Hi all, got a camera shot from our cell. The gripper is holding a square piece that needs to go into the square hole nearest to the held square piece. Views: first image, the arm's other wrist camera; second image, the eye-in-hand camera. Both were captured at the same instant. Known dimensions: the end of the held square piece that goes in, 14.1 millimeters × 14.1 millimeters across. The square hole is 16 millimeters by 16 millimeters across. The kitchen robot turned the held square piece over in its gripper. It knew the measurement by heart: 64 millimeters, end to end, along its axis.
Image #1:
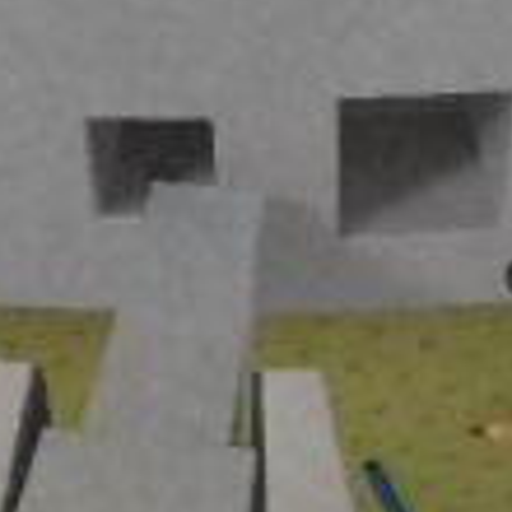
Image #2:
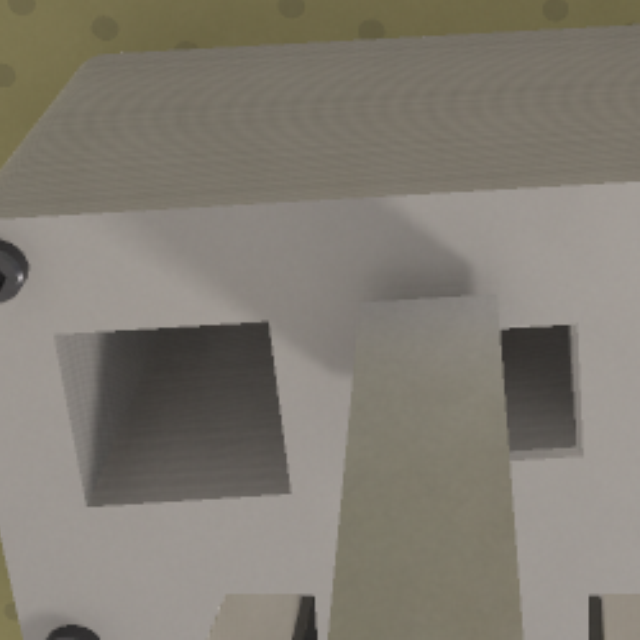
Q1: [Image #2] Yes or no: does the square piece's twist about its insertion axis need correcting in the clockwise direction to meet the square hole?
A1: No

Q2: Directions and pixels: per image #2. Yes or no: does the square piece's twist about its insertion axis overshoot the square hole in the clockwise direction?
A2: Yes

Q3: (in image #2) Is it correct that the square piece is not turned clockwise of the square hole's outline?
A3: No

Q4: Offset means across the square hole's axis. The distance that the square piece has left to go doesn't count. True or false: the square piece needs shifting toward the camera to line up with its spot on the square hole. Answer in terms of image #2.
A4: False

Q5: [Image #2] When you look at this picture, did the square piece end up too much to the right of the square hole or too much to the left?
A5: left

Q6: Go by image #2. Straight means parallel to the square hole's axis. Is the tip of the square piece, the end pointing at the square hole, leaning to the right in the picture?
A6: No

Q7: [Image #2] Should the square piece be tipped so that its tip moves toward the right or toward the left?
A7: Its tip should move toward the right.

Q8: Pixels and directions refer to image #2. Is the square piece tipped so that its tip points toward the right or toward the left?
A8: Its tip points toward the left.
